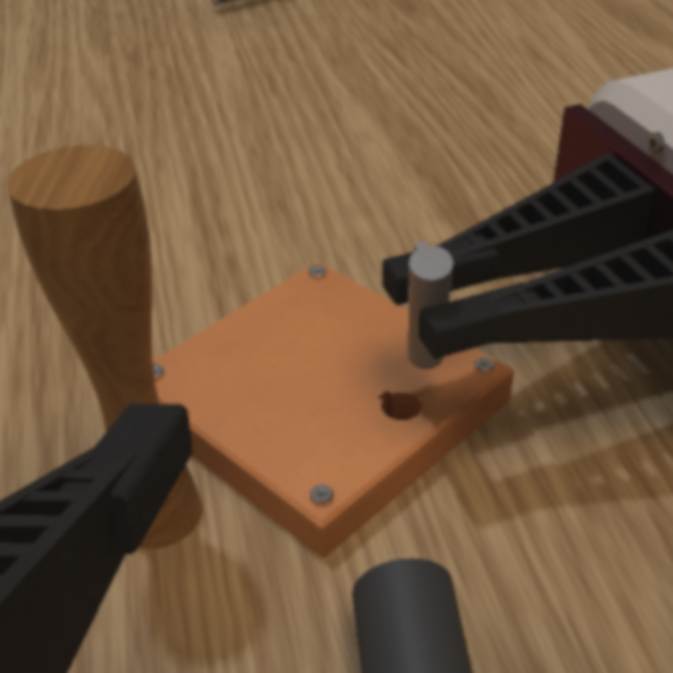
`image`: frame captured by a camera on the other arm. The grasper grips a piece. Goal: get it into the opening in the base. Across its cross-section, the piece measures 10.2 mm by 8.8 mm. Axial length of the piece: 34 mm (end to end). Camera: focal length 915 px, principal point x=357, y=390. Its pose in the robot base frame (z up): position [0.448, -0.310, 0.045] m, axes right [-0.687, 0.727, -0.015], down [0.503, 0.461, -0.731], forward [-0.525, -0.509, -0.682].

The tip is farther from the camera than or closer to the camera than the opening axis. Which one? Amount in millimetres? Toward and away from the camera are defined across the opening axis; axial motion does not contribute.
Farther, 5.6 mm

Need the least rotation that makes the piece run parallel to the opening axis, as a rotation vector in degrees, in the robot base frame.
[10, -13, 0]

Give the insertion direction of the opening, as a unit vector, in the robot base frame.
[0.00, 0.00, -1.00]

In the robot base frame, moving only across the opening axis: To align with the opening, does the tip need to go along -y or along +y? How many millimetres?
-y, 0.6 mm

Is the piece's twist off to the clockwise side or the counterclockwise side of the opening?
clockwise

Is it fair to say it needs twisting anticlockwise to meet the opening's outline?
Yes

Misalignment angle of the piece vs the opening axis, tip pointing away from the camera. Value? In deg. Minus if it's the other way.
16.5

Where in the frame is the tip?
x=426, y=353

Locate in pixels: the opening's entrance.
x=401, y=405

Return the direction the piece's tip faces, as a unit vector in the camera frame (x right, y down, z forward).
[0.04, 0.51, 0.86]

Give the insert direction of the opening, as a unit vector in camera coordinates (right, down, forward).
[0.01, 0.73, 0.68]

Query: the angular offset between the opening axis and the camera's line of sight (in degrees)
46.1 deg

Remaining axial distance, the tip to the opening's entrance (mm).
11.8 mm

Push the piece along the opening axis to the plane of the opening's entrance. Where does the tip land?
x=424, y=390
